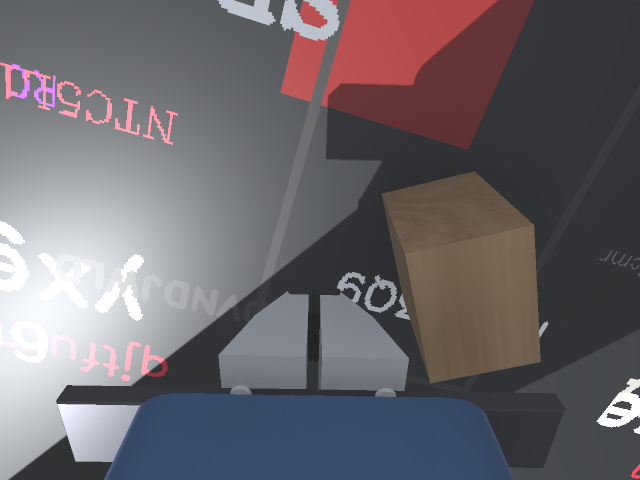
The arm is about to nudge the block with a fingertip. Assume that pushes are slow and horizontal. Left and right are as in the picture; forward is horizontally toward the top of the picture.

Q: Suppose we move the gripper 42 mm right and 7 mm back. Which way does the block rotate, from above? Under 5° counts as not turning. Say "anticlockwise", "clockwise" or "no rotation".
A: anticlockwise

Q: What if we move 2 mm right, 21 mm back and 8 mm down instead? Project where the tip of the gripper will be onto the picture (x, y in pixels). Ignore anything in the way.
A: (318, 343)
